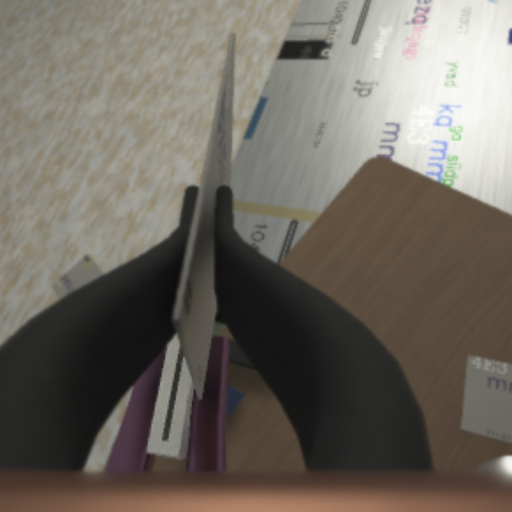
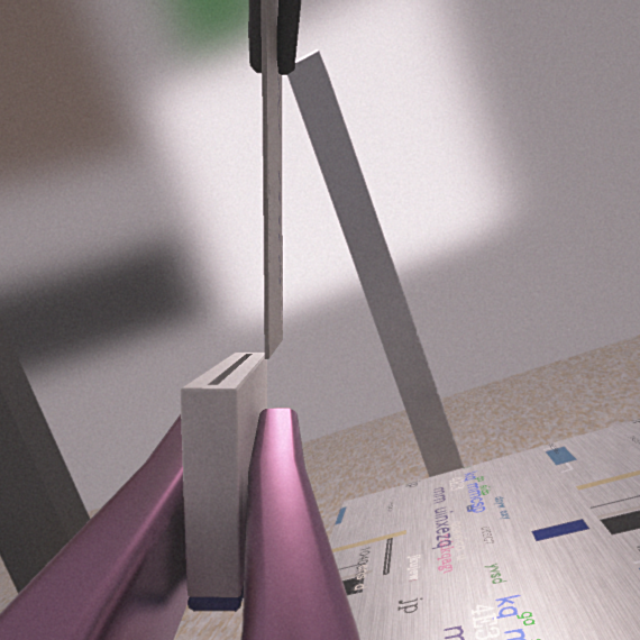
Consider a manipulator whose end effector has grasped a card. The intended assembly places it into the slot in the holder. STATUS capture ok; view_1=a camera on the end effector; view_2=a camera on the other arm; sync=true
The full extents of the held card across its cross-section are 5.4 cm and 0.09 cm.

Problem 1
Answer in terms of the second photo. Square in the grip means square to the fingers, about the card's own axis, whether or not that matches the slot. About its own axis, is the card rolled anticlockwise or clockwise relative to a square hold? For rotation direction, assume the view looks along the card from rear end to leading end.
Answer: clockwise

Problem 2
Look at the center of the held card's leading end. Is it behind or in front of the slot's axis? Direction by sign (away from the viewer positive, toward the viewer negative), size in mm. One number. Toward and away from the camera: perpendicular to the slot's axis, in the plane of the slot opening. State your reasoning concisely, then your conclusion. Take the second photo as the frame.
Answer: The second photo: leading end at [275, 347], slot at [235, 365]
The first photo: leading end at [215, 306], slot at [183, 341]
Let g be the gap along the axis, d the offset away from the second photo's camera, and s the offset to the right in the second photo
s ≈ 9.0 mm
In the second photo it looks 4.1 mm out along the axis: 0.99 g + 0.11 d = 4.1
In the first photo it looks 6.9 mm out along the axis: 0.22 g + 0.91 d - 0.35 s = 6.9
Solving: g = 3.0 mm, d = 10.3 mm
So: +10.3

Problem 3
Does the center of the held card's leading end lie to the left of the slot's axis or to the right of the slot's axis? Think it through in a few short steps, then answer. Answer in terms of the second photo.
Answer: Leading end at [275, 347], slot at [235, 365]
Gap along the axis ≈ 2.9 mm
Pushed straight in, it lands at [275, 360]
Its miss has a component of 40.4 px to the right
Scale that way ≈ 4.48 px/mm
Offset = 40.4 / 4.48 = 9.0 mm
So: right

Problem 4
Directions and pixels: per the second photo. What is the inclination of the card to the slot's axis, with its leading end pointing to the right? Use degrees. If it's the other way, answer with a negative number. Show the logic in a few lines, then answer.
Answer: Leading end at [275, 347]
50 mm back along its center line: [274, 115]
If it were straight, that would be at [275, 114]
The difference has a component of 1.1 px to the left
At about 4.65 px/mm, that's 1.1 / 4.65 = 0.2 mm
Its rear end leans asin(0.2 / 50) = 0° that way
So: 0

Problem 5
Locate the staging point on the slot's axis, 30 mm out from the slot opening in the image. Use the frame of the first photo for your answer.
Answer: [176, 314]

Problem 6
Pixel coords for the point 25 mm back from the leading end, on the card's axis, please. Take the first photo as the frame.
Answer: [214, 279]

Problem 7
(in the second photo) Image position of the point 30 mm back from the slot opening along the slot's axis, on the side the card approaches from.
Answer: [233, 218]

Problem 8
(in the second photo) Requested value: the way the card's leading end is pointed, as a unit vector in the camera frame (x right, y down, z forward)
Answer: [0.00, 0.98, 0.19]

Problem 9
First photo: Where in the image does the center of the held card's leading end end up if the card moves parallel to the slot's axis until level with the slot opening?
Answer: [215, 308]
